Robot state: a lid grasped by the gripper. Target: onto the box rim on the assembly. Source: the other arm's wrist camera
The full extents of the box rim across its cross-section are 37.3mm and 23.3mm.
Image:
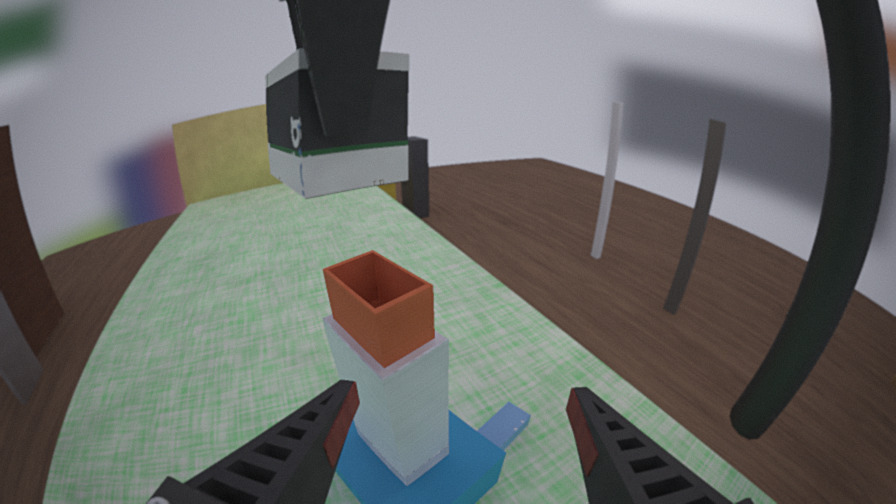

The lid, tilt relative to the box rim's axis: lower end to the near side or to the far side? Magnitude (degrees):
near side, 1.0°
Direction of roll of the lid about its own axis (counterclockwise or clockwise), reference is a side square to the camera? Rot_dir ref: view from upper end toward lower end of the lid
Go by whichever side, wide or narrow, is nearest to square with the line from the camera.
counterclockwise
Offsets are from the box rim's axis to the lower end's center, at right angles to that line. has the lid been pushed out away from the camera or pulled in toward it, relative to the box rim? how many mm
pulled in toward the camera, 3.8 mm
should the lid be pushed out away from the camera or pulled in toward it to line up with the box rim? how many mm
pushed out away from the camera, 3.8 mm
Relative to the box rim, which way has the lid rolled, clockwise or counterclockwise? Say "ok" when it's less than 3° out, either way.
clockwise
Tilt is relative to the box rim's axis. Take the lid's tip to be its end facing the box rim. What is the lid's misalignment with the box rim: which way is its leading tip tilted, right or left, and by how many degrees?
Left, 2.2 degrees
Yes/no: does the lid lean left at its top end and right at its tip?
no
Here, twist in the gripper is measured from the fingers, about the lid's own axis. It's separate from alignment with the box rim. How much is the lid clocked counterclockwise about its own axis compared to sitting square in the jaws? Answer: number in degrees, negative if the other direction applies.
+15.6
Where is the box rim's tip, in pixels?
(373, 276)
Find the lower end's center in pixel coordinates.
(329, 176)
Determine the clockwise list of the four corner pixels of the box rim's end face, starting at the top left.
(322, 268), (372, 249), (433, 285), (375, 313)
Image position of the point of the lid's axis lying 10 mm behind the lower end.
(327, 142)
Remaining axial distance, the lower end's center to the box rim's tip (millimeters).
37.9 mm
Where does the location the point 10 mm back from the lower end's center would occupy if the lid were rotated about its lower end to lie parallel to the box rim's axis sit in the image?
(326, 142)
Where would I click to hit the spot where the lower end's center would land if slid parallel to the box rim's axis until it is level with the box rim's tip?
(345, 286)
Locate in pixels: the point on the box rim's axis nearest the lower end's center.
(362, 169)
